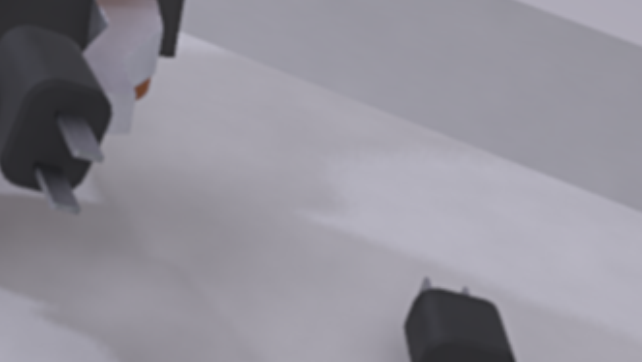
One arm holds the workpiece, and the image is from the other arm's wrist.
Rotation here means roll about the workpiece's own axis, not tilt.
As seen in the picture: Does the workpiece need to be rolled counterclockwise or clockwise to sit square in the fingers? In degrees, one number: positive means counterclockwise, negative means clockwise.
16
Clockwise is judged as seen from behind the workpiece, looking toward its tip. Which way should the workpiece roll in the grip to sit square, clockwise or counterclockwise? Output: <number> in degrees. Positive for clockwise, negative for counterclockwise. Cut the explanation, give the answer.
16
